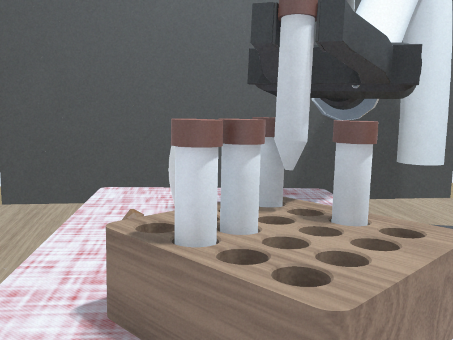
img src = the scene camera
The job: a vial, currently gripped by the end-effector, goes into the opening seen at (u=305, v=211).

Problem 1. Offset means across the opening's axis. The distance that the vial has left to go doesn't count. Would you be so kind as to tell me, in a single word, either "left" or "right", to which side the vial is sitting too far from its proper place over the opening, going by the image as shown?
left
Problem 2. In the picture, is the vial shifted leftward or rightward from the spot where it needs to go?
It's shifted leftward.
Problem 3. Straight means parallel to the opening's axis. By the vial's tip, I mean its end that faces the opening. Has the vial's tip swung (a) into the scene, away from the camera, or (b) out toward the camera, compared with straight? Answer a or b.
b
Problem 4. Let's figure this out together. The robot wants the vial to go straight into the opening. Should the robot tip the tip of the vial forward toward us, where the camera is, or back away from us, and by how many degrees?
Back away from us, 4.0 degrees.
